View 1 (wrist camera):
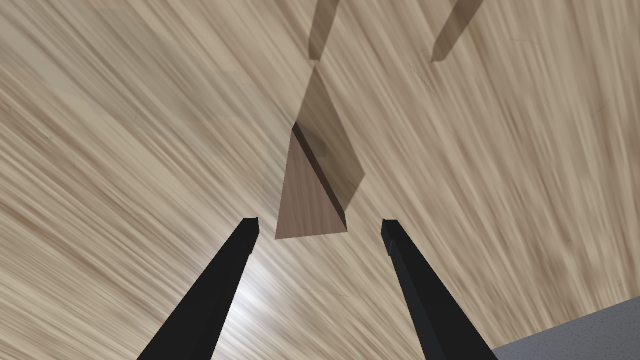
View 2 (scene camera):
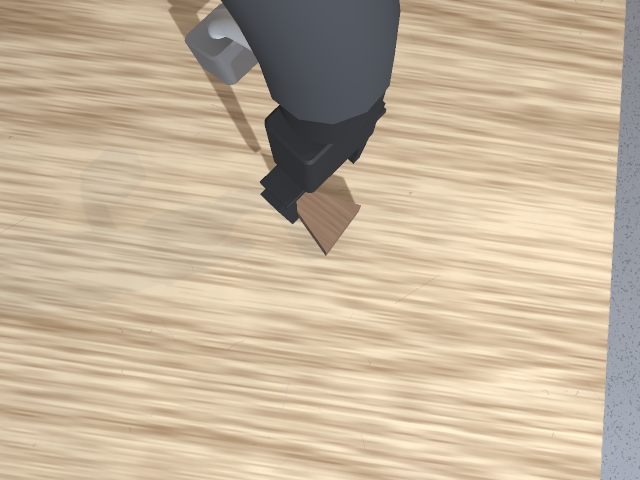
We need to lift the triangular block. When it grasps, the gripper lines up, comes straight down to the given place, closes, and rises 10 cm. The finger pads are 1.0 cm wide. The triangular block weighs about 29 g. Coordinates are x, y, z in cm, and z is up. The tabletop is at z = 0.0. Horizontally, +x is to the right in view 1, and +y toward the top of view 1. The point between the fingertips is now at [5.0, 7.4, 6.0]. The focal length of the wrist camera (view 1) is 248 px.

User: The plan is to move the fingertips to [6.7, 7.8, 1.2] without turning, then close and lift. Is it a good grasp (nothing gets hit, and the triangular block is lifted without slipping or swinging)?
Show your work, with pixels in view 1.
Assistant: Open fingertips: [298, 179] and [390, 180]
Their height above the table: 1.2 cm
Way in: a finger hits the triangular block at [295, 193].
Answer: No

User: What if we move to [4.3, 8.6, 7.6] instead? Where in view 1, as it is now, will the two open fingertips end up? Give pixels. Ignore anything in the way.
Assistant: [231, 222] and [375, 223]

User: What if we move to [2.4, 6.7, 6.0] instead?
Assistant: [209, 234] and [329, 235]

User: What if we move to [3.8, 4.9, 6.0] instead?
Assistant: [241, 261] and [354, 262]

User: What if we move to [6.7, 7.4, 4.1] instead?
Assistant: [294, 205] and [402, 207]

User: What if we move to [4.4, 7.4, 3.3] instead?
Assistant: [259, 199] and [361, 200]

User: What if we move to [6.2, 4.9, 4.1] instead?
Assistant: [288, 240] and [389, 241]

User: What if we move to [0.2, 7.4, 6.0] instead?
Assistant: [164, 224] and [287, 225]

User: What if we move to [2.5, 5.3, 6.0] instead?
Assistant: [217, 255] and [332, 257]
